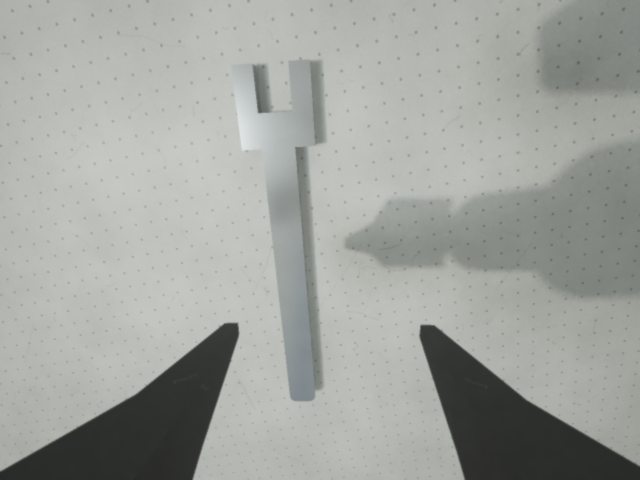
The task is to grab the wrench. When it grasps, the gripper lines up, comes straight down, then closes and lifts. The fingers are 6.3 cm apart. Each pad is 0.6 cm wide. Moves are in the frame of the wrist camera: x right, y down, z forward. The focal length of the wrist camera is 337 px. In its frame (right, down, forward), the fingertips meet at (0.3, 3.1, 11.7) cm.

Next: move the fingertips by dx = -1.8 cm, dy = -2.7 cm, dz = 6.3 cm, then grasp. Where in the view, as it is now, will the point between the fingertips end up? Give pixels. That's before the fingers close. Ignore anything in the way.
(292, 247)

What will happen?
It's held firmly, and lifts cleanly.

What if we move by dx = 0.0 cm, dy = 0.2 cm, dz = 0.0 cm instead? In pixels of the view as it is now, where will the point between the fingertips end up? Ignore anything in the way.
(328, 334)

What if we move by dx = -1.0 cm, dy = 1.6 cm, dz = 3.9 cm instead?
(305, 341)

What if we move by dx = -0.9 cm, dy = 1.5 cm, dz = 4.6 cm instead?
(307, 334)

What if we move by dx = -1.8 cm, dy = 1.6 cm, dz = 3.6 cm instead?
(286, 344)
